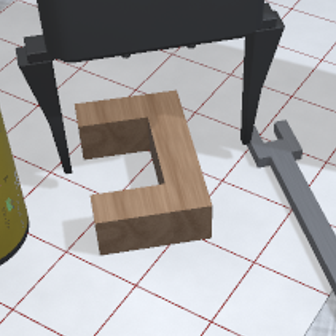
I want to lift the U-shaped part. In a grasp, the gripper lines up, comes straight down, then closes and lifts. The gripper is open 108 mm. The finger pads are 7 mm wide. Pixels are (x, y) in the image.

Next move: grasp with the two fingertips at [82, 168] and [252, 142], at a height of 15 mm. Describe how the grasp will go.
It's held firmly, and lifts cleanly.
